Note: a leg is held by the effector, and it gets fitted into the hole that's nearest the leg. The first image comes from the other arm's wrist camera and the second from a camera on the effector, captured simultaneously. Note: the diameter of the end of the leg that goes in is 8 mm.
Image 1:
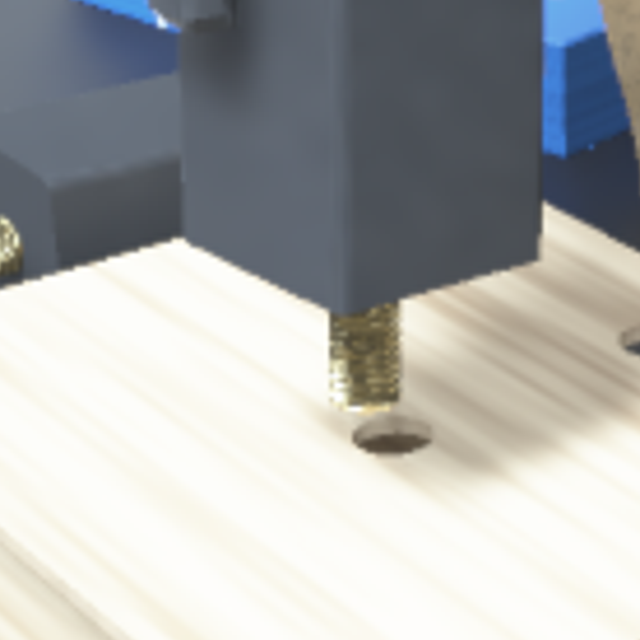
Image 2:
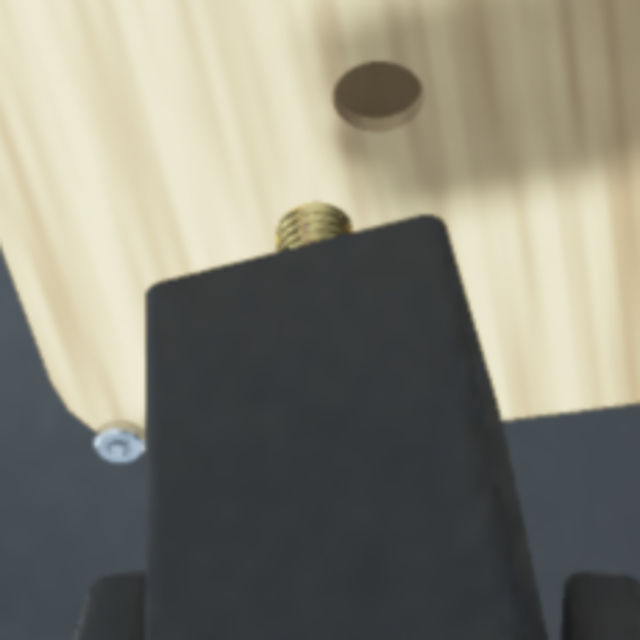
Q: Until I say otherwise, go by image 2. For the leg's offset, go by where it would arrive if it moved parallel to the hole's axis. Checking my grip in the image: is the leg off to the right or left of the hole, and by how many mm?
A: Left, 6.8 mm

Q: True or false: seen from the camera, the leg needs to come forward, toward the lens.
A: True

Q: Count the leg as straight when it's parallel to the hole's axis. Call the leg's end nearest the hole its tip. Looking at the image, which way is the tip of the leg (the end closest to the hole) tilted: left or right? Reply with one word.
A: left

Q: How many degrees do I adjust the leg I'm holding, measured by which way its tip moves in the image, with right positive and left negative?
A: 4°

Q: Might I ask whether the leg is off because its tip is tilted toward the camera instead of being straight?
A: No
